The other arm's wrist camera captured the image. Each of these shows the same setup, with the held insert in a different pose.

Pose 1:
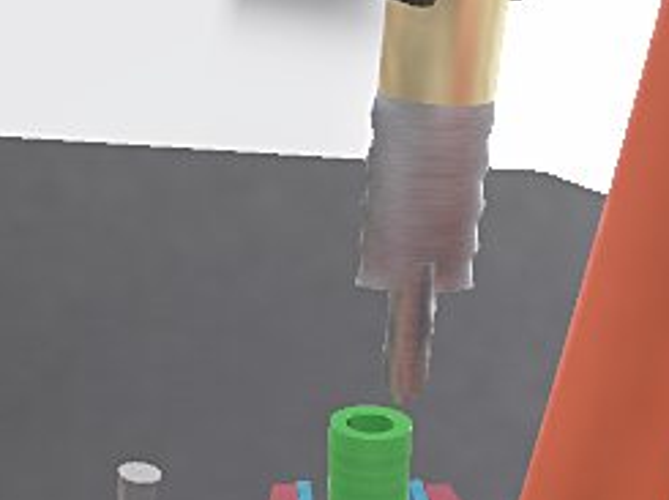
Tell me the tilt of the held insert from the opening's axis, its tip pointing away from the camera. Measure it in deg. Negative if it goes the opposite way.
3

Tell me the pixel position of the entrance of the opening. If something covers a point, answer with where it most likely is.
(370, 422)

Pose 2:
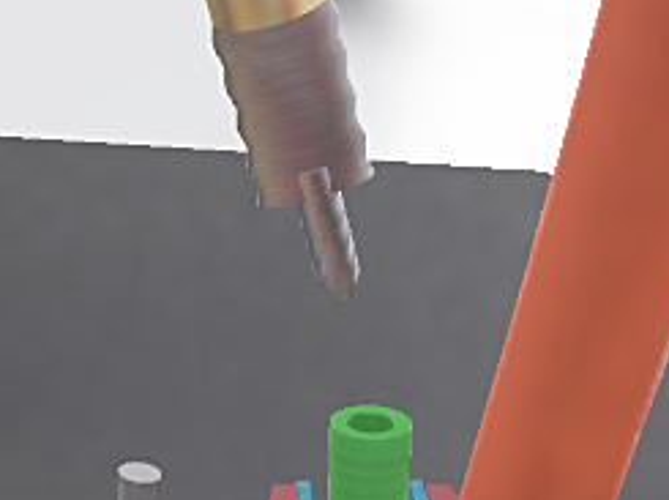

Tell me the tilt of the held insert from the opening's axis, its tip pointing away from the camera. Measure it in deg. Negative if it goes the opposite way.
15

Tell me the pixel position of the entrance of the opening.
(370, 422)

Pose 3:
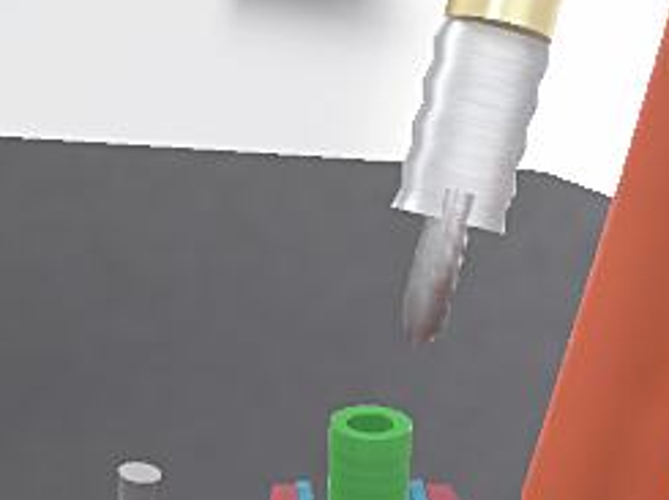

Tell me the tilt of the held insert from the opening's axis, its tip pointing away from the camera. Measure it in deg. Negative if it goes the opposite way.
-15

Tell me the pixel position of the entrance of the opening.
(370, 422)

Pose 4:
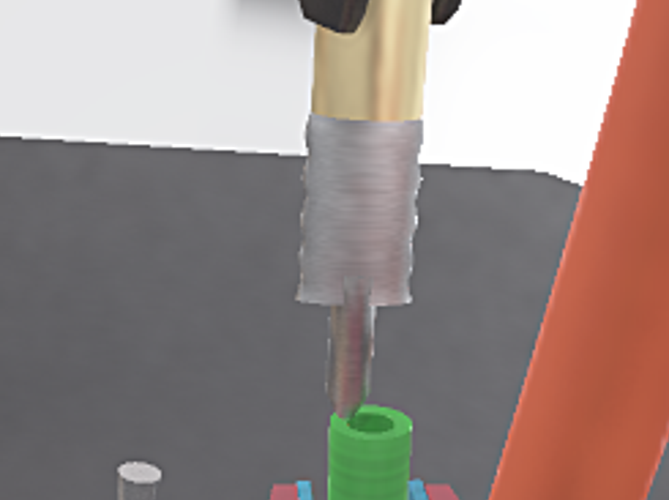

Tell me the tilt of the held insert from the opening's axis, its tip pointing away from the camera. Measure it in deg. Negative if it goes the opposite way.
-2

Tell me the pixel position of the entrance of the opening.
(370, 422)

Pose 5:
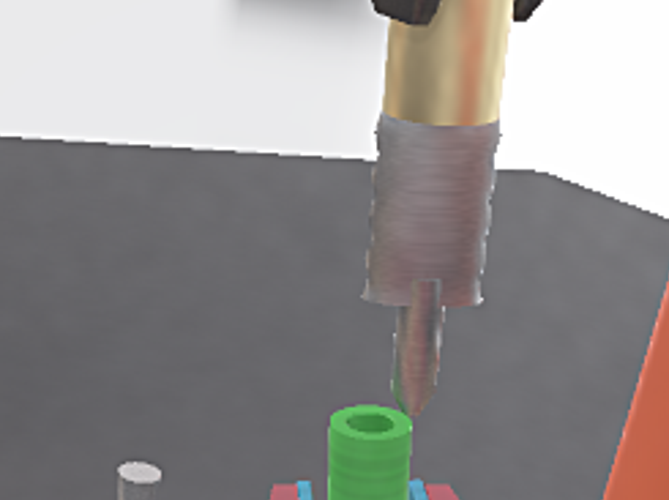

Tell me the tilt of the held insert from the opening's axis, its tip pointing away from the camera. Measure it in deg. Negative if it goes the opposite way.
4

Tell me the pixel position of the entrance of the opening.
(370, 422)

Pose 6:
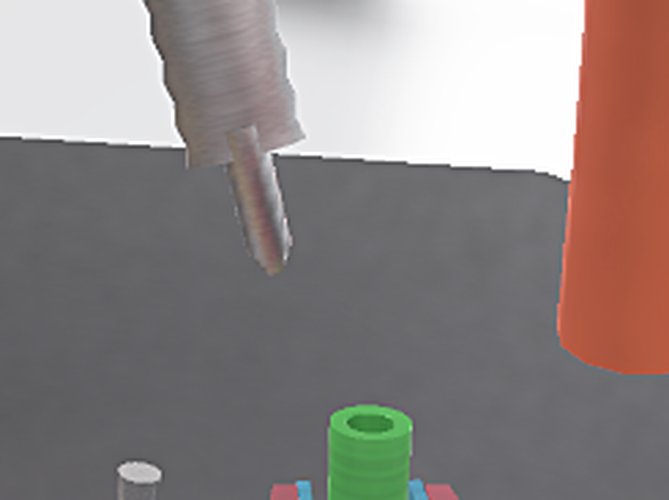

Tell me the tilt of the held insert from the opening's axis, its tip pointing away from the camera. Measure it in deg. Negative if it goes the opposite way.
8

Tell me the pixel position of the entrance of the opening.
(370, 422)

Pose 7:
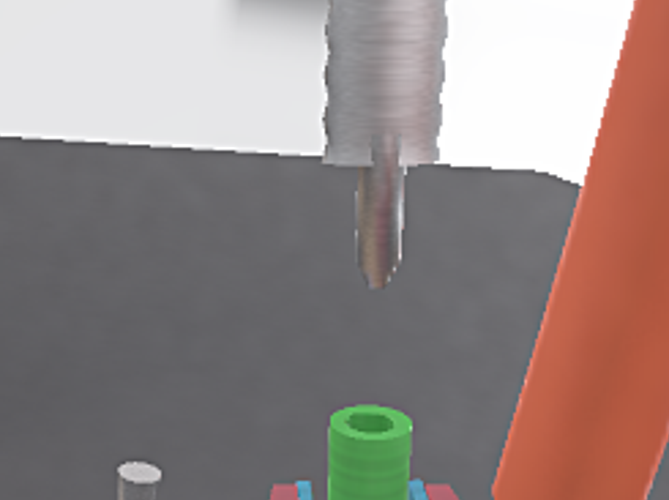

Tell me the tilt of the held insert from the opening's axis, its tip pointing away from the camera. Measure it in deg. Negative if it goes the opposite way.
0

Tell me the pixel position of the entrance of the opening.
(370, 422)
